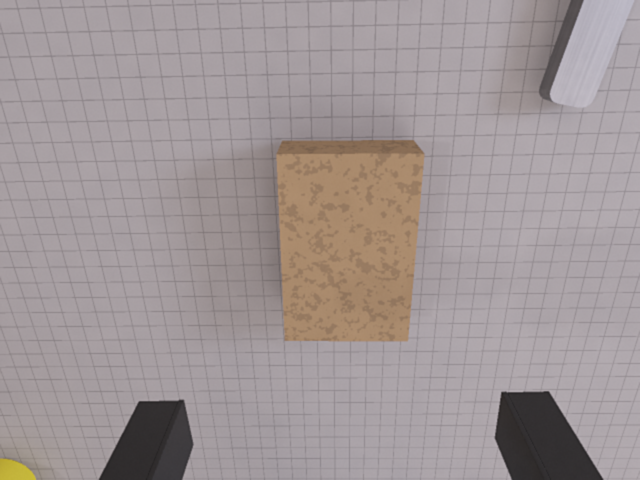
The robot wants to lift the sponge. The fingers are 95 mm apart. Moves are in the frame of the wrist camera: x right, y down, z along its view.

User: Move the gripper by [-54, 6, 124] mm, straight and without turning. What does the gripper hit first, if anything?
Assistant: The sponge

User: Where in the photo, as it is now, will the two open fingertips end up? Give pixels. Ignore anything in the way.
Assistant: [156, 347] and [320, 343]

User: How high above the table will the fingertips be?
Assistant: 13 mm
